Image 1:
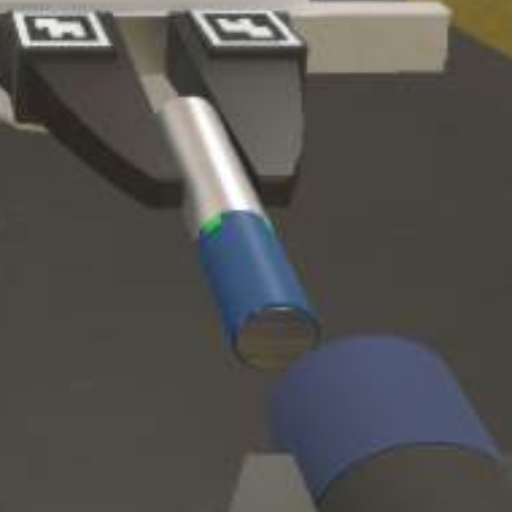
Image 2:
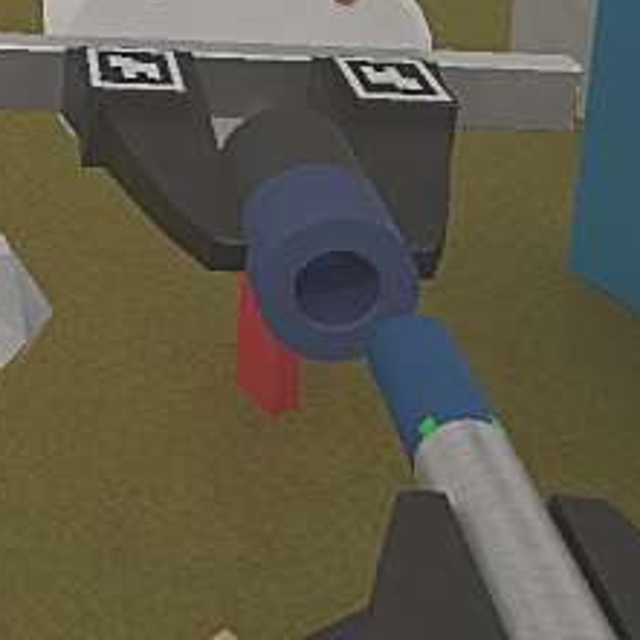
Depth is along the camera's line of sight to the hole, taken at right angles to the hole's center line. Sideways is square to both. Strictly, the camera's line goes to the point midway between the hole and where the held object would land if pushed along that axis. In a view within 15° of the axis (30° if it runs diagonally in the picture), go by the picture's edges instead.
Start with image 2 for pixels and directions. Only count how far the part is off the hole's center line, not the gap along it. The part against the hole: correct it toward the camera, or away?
toward the camera
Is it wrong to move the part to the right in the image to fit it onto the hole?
Yes
